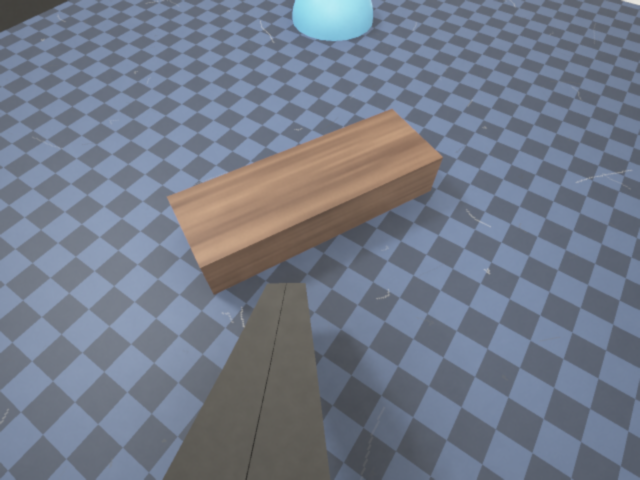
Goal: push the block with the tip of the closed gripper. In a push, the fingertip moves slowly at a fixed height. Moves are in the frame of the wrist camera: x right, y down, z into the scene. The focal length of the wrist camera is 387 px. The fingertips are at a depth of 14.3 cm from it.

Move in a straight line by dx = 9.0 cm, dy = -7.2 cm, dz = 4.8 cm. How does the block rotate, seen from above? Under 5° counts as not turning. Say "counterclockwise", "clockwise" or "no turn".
no turn
